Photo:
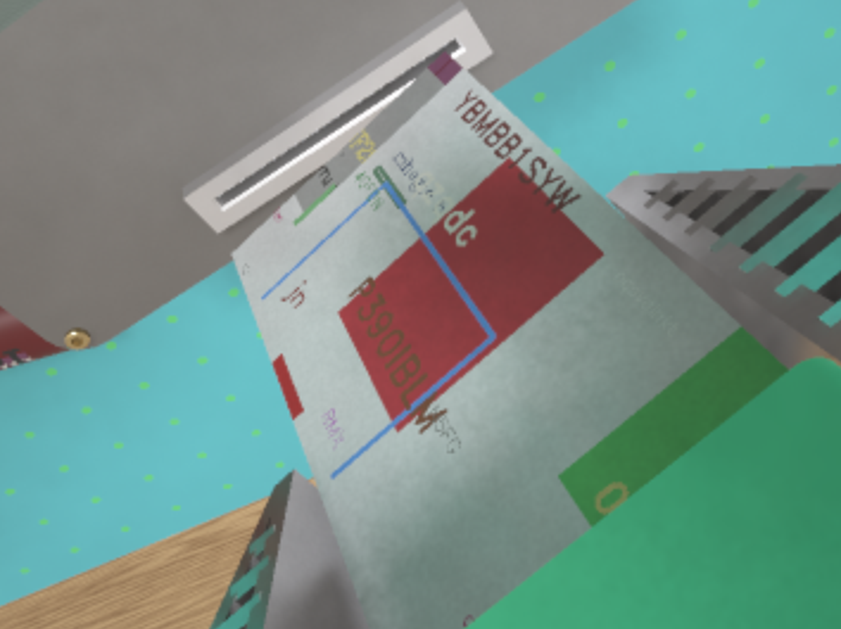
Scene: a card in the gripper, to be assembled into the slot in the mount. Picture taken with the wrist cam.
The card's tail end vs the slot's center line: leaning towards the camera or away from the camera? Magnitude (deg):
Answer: Towards, 2.0°

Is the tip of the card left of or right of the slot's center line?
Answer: Left

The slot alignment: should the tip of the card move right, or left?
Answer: Right

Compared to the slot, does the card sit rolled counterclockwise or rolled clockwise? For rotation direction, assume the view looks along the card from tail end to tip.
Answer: Counterclockwise

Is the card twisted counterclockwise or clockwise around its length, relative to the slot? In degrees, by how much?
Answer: Counterclockwise, 7.4°

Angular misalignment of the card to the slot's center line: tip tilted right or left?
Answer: Left

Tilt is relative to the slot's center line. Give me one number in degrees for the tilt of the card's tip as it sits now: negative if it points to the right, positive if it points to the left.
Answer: +6.9°

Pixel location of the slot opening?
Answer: (335, 127)

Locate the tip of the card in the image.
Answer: (336, 156)

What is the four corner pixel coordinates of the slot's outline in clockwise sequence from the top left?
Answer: (215, 200), (456, 40), (462, 49), (222, 208)

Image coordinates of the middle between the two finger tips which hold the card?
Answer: (475, 368)

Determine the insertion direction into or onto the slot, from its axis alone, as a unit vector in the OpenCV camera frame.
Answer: [-0.18, -0.58, 0.80]

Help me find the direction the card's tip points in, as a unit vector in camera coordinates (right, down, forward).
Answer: [-0.28, -0.50, 0.82]

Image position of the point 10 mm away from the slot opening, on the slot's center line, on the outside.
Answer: (346, 155)

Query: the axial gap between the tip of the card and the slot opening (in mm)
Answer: 9 mm

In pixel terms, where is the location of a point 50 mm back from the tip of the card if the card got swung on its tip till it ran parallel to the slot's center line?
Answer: (408, 351)

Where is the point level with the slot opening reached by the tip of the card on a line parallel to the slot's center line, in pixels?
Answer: (326, 129)
